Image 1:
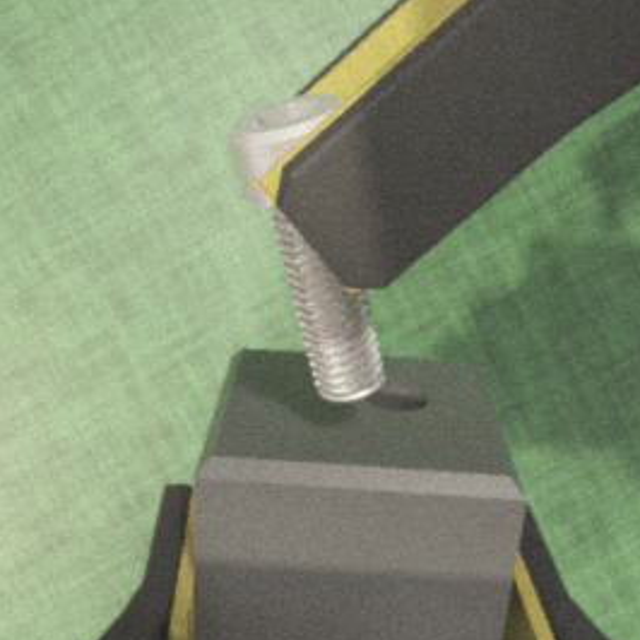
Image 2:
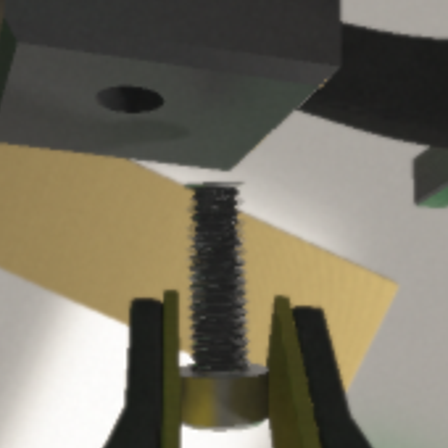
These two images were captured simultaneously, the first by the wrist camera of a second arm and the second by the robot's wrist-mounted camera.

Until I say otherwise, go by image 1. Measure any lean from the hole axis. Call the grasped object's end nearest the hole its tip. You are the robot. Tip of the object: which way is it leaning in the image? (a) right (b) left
a

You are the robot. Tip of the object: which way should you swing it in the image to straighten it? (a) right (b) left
b

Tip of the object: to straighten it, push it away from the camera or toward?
Toward

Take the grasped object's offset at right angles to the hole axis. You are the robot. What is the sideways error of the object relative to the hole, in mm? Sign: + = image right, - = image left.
-4.1 mm

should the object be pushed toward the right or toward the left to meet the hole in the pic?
toward the right

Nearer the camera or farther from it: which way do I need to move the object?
Farther from it.

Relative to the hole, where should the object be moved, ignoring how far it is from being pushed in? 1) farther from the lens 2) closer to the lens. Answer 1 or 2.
1
